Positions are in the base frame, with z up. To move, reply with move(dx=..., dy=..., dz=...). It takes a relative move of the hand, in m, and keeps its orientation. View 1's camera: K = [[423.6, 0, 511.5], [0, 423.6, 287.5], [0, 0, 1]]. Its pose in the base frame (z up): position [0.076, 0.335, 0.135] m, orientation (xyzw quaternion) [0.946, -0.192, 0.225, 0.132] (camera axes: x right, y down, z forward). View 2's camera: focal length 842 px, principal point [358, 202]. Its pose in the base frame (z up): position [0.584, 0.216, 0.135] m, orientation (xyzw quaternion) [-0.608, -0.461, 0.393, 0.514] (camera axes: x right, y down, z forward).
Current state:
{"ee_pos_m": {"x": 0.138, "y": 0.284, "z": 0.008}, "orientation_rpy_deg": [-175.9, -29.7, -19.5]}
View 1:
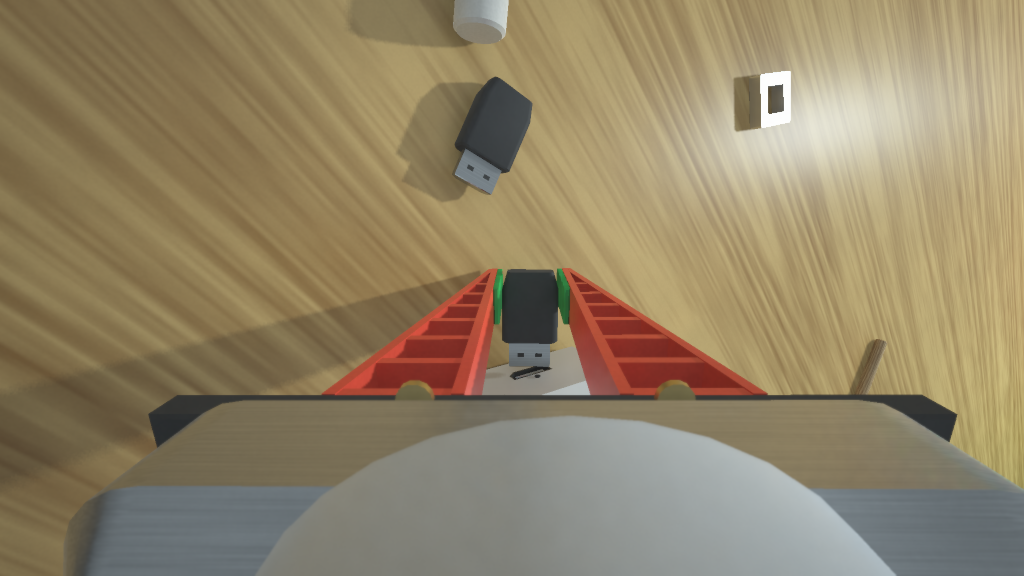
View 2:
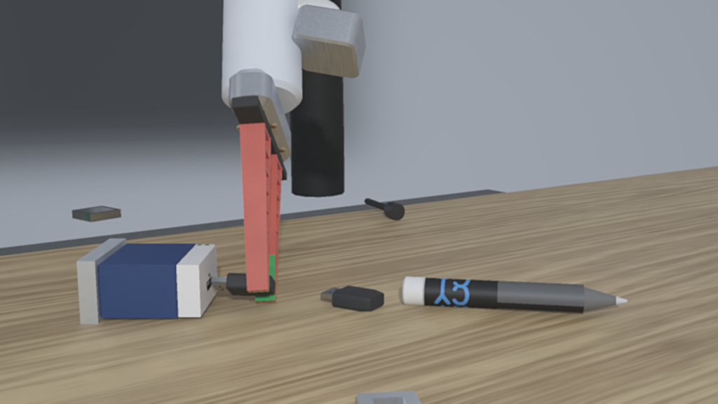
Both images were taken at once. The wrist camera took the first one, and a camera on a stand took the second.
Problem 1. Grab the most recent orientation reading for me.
[-175.9, -29.7, -19.5]
